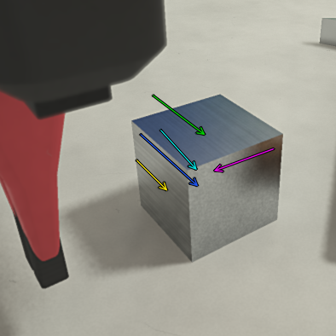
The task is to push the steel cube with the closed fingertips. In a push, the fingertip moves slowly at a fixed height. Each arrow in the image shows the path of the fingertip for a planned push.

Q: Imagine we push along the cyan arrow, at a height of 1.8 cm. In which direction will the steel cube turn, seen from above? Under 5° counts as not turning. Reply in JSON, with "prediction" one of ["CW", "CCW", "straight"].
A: {"prediction": "straight"}
